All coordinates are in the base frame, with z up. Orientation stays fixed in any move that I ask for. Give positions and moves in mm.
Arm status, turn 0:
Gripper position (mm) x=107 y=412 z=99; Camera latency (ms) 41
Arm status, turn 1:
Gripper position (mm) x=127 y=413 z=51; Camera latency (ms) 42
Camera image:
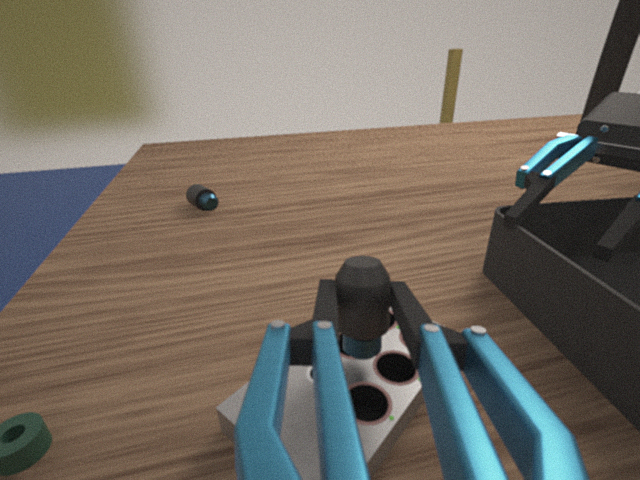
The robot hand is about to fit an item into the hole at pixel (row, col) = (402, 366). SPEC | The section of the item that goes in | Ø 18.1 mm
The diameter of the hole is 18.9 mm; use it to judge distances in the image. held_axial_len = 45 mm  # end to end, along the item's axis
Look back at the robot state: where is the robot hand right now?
x=127 y=413 z=51
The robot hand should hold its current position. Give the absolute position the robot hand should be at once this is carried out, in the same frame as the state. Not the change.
x=127 y=413 z=51
